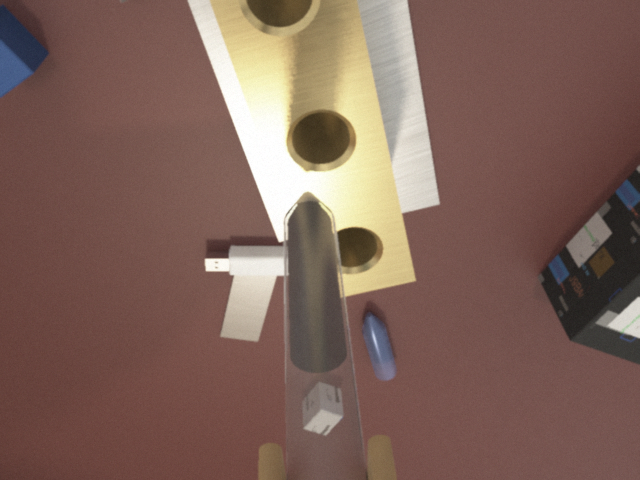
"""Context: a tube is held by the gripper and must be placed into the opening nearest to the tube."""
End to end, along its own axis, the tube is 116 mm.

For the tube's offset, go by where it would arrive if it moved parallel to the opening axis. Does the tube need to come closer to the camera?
Yes.
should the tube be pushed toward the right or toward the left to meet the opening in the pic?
toward the right
